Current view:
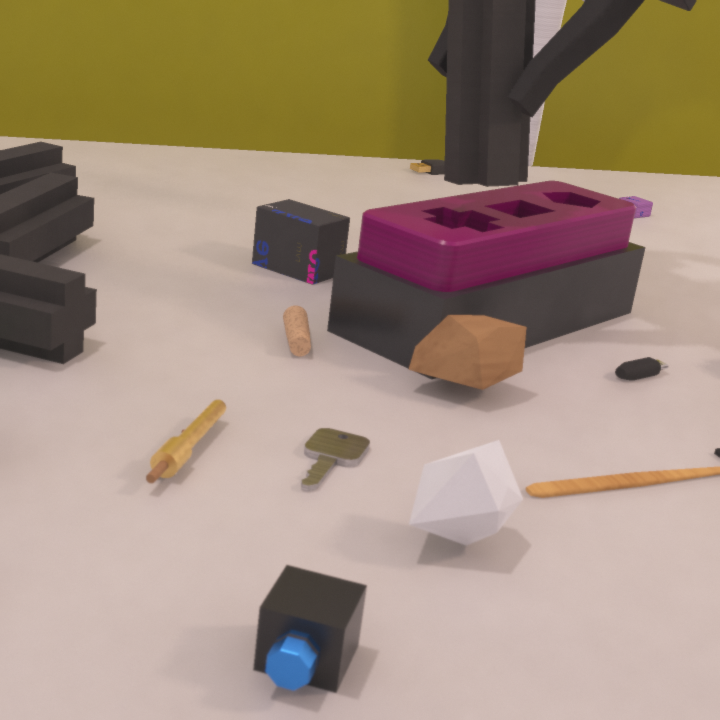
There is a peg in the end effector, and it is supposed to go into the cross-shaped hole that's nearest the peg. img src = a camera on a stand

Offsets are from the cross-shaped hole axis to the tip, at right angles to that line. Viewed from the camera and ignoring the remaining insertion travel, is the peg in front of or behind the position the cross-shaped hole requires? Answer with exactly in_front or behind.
behind
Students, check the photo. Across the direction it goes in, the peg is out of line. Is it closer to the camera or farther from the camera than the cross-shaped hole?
Farther
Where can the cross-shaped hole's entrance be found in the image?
(462, 219)
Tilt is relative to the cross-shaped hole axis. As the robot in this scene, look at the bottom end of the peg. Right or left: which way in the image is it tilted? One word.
right
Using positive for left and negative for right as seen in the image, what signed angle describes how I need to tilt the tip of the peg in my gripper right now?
7°
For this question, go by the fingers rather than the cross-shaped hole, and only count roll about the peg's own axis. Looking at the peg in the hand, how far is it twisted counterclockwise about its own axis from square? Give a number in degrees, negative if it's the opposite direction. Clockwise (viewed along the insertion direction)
-27
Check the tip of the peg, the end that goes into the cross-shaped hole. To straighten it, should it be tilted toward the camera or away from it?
Away from it
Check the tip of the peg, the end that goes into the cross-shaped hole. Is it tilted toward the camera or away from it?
Toward the camera
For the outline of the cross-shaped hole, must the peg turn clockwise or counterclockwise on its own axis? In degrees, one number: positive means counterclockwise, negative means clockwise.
27
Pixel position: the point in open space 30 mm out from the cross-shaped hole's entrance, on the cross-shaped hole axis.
(472, 156)
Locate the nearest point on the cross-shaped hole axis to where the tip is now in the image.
(468, 183)
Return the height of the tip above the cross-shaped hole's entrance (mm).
17
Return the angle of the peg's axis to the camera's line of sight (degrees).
83
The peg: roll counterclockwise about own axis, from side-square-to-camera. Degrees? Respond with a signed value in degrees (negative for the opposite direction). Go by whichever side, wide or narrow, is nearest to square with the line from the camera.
26
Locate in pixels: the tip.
(485, 181)
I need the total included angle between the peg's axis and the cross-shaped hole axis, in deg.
9
